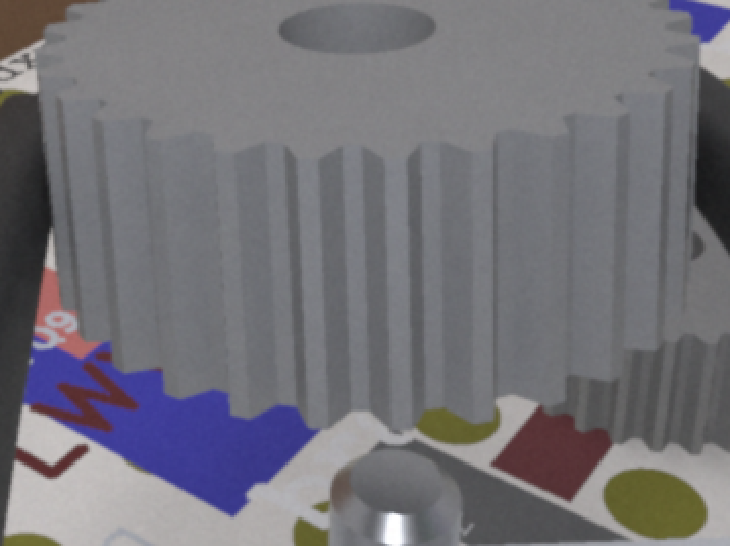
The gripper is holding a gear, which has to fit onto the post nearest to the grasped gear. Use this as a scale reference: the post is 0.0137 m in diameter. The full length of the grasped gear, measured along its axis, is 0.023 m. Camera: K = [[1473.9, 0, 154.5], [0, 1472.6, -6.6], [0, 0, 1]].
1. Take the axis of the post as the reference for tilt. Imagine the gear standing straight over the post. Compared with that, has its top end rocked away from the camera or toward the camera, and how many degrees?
Away from the camera, 7 degrees.
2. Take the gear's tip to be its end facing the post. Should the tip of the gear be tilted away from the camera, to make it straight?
Yes
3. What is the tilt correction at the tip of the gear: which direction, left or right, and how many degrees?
Left, 3°
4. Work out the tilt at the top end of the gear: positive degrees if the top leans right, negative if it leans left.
-3°
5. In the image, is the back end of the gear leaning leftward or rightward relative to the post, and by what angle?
Leftward, 3°
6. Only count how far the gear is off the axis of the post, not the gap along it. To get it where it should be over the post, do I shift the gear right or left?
right
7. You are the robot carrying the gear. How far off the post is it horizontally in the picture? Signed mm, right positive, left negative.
-4.1 mm
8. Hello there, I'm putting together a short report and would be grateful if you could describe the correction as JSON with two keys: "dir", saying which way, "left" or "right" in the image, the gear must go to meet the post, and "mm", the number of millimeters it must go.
{"dir": "right", "mm": 4.1}
